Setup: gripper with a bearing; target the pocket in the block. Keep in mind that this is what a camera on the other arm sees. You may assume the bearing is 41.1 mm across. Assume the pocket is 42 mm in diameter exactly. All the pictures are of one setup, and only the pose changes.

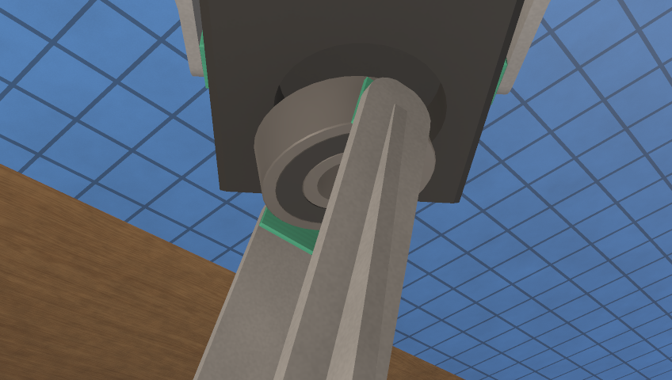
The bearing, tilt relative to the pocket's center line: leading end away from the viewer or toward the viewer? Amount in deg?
4.9 degrees toward
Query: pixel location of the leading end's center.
(338, 137)
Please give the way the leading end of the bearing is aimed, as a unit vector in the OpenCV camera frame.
[-0.20, -0.80, 0.57]

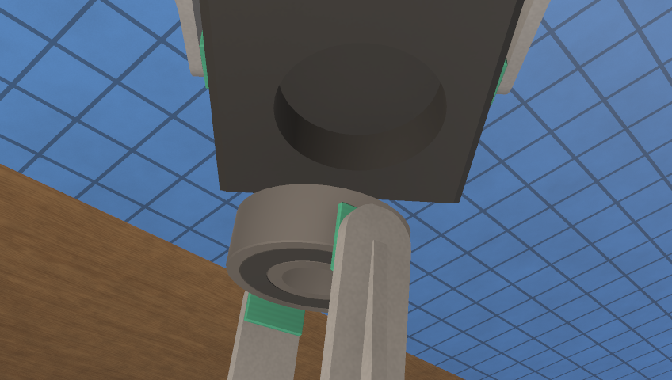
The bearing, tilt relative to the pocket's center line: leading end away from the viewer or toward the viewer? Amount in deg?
10.4 degrees toward
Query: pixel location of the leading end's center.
(323, 228)
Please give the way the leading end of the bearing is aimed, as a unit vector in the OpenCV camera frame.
[0.11, -0.86, 0.49]

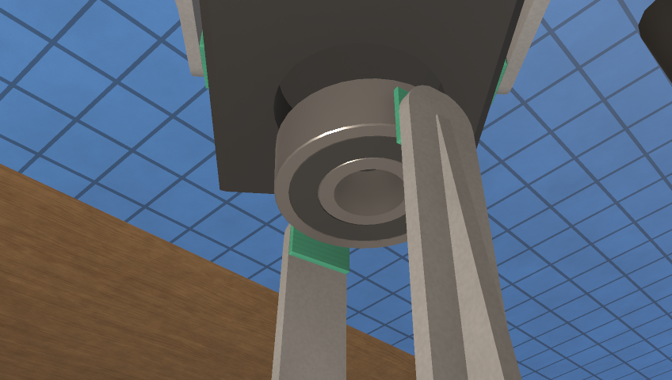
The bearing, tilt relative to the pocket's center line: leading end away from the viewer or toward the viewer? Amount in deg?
0.0 degrees
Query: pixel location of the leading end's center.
(366, 148)
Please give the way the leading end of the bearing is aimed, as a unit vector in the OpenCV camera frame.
[-0.03, -0.76, 0.65]

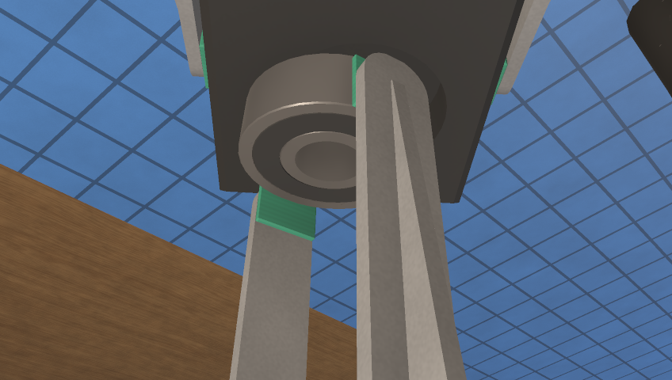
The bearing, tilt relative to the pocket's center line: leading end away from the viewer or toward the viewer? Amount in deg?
7.5 degrees toward
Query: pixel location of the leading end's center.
(333, 115)
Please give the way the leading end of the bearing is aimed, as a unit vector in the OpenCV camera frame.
[0.06, -0.84, 0.54]

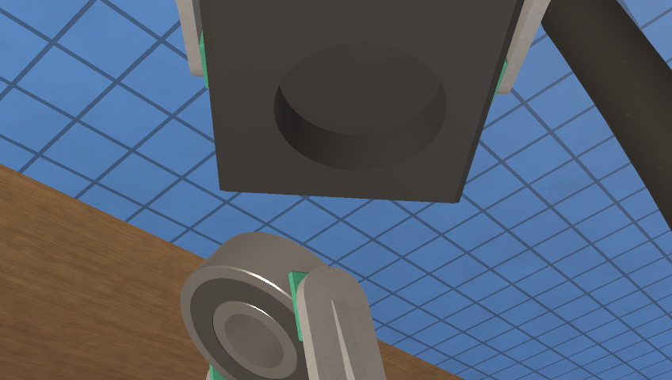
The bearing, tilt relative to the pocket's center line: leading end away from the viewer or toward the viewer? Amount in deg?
14.5 degrees away
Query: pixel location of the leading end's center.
(284, 304)
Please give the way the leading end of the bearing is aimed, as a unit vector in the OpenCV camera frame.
[0.46, -0.50, 0.74]

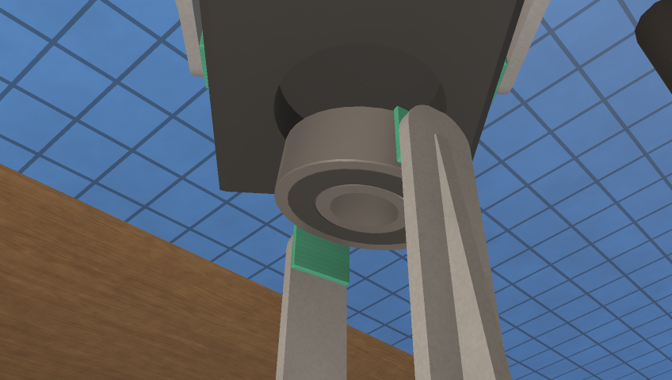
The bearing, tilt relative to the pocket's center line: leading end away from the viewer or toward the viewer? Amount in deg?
10.1 degrees toward
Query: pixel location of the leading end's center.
(371, 160)
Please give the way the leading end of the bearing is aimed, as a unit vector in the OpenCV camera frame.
[0.15, -0.86, 0.49]

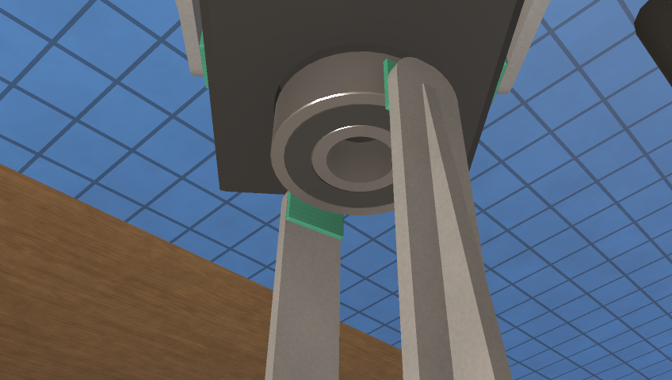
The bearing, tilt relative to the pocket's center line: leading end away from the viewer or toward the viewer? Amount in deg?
0.0 degrees
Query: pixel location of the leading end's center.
(359, 119)
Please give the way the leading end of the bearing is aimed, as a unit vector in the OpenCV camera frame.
[0.02, -0.76, 0.65]
